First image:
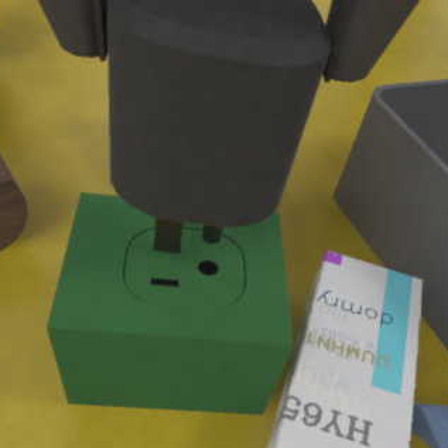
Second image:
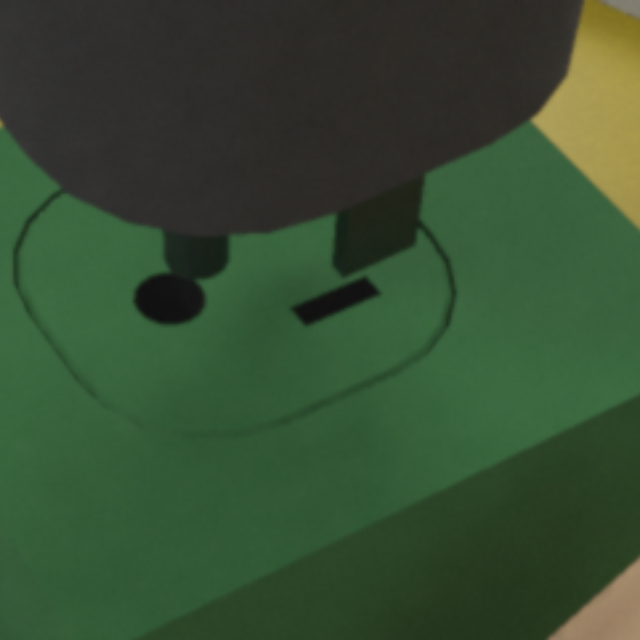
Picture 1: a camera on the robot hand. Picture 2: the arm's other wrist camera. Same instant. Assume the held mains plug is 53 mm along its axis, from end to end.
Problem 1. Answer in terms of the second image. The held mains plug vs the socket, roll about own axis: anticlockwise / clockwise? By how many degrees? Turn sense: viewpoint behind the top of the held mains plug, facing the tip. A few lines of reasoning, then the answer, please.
Across its tip, its midline runs from (169, 272) to (359, 188)
Matched to the socket, that would run from (169, 272) to (359, 188)
So it's rolled about 0°
So: 0 deg
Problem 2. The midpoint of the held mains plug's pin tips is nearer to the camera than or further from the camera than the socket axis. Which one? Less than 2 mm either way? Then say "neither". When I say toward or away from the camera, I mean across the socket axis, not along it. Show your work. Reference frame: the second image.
The second image: tip at (266, 230), socket at (235, 271)
The first image: tip at (188, 236), socket at (186, 265)
Let g be the gap along the axis, d the offset away from the second image's camera, and s the offset to the right in the second image
s ≈ 2.1 mm
In the second image it looks 3.1 mm out along the axis: 0.71 g + 0.71 d - 0.01 s = 3.1
In the first image it looks 7.5 mm out along the axis: 0.7 g - 0.6 d + 0.39 s = 7.5
Solving: g = 7.2 mm, d = -2.8 mm
So: nearer
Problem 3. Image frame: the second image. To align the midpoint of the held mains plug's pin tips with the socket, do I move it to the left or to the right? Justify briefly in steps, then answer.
Tip at (266, 230), socket at (235, 271)
Gap along the axis ≈ 7.2 mm
Pushed straight in, it lands at (260, 300)
Its miss has a component of 27.1 px to the right
Scale that way ≈ 13.05 px/mm
Offset = 27.1 / 13.05 = 2.1 mm
So: left
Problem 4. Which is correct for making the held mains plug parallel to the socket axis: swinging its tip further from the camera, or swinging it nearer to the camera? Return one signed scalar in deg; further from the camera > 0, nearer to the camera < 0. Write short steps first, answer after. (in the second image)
Tip at (266, 230)
10 mm back along its center line: (270, 123)
If it were straight, that would be at (275, 120)
The difference has a component of 3.2 px nearer to the camera
At about 9.96 px/mm, that's 3.2 / 9.96 = 0.3 mm
Its top leans asin(0.3 / 10) = 2° that way, so its tip points further from the camera
So: -2
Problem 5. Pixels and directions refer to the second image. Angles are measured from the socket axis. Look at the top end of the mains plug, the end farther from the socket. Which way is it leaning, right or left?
Left
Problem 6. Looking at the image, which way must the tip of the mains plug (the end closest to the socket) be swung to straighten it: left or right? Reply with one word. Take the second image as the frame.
left
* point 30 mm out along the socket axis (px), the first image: (195, 166)
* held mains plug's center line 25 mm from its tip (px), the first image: (201, 147)
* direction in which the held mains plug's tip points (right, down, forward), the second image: [-0.03, 0.52, 0.86]
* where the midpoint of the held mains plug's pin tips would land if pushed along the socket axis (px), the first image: (186, 256)
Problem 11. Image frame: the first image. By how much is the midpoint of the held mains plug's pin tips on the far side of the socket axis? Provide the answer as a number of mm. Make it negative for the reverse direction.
3.5
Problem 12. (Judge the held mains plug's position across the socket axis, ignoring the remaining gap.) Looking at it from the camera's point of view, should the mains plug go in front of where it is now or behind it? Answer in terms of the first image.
front
